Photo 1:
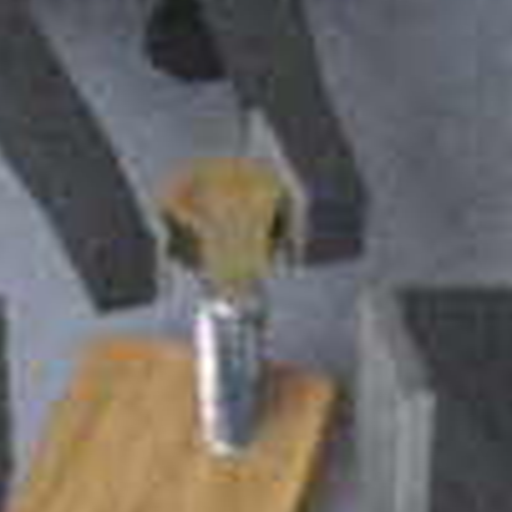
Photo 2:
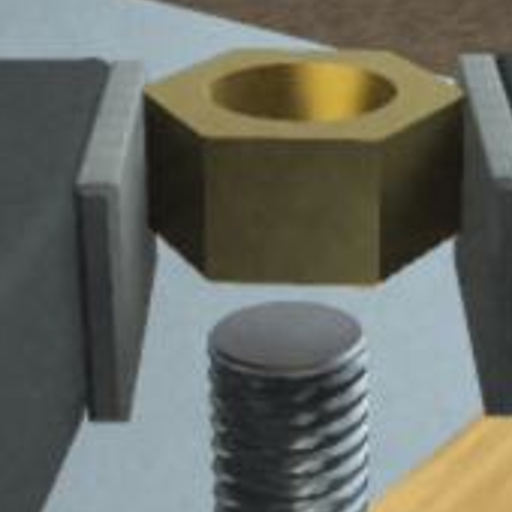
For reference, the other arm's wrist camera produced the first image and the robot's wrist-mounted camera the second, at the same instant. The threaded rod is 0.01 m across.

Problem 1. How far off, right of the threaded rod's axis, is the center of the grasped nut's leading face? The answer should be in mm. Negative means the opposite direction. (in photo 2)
1

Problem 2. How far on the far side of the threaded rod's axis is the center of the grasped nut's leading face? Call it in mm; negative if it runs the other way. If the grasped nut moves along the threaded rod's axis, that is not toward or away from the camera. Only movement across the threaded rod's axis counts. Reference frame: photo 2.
-2

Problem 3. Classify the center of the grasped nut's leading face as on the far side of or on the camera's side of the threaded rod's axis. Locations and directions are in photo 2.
Camera's side
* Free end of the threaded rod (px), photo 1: (232, 286)
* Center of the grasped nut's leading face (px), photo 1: (221, 238)
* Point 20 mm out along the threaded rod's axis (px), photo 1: (234, 181)
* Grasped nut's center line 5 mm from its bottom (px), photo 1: (221, 212)
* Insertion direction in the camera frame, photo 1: [0.00, 0.66, 0.75]
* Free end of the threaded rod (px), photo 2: (287, 332)
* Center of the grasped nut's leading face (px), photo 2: (302, 231)
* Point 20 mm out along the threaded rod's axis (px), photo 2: (281, 11)
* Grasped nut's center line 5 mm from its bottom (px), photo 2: (302, 149)
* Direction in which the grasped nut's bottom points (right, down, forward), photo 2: [0.00, 0.94, 0.35]
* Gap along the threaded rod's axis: 8 mm
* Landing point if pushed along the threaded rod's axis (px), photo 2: (304, 349)
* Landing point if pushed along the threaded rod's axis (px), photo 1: (220, 277)

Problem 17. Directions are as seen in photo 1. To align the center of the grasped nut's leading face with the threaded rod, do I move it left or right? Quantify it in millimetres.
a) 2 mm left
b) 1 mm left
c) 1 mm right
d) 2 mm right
d
